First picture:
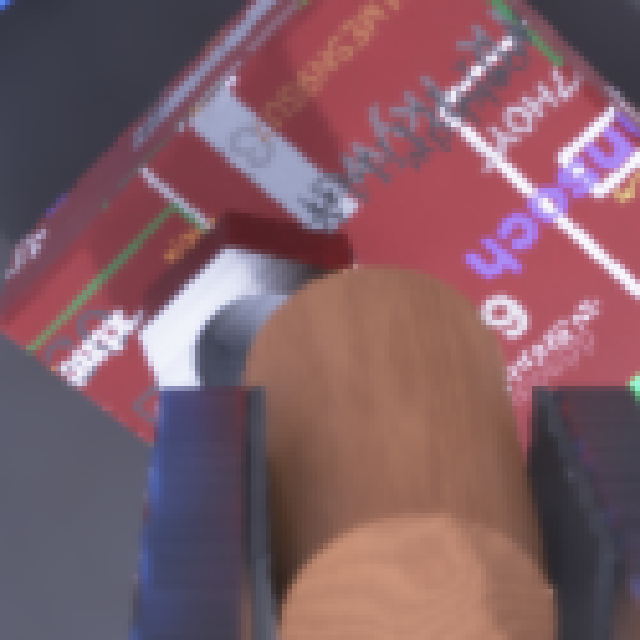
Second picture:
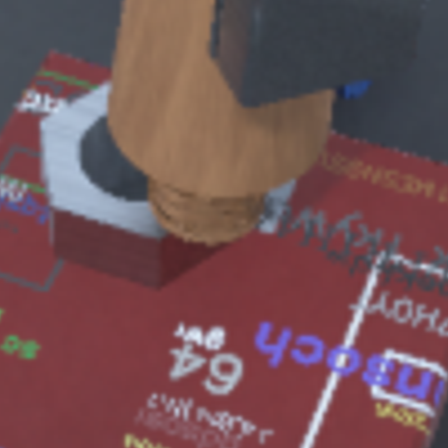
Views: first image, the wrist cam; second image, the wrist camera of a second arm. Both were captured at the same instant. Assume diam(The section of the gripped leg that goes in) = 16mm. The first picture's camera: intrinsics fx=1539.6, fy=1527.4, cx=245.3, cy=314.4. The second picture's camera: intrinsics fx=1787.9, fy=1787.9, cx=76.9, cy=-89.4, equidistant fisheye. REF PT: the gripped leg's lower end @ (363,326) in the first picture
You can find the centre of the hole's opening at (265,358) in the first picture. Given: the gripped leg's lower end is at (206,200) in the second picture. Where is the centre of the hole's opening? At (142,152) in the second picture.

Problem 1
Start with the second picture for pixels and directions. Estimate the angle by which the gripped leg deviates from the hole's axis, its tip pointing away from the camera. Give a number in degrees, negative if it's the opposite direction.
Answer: -2
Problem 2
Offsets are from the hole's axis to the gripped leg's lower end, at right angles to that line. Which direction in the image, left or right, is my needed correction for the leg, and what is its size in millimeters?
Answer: Left, 8.7 mm
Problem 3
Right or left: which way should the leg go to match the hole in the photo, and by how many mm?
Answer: Left, 8.7 mm
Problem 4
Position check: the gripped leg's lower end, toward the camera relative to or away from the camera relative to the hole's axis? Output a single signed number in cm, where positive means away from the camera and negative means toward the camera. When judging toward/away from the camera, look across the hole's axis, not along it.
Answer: -0.87
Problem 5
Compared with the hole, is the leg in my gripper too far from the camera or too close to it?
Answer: It's too close to the camera.
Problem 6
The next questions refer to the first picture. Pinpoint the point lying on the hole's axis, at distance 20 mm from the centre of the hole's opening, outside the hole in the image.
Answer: (270,448)
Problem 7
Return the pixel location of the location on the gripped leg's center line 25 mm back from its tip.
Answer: (380,424)
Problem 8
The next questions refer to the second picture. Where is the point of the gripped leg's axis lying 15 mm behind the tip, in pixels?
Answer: (217,121)
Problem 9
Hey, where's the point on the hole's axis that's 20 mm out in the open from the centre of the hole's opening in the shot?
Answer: (143,49)
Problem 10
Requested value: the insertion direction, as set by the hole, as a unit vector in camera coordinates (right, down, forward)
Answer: [0.02, 0.75, 0.66]
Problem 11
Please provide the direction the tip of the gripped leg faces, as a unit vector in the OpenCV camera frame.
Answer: [-0.04, 0.77, 0.63]
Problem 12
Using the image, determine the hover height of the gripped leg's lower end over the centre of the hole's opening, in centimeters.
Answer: 0.07
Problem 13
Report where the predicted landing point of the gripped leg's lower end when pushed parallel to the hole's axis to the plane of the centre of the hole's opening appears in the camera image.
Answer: (206,204)
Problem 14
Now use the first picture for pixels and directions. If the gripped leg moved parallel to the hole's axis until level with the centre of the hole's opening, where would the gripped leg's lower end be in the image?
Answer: (363,323)
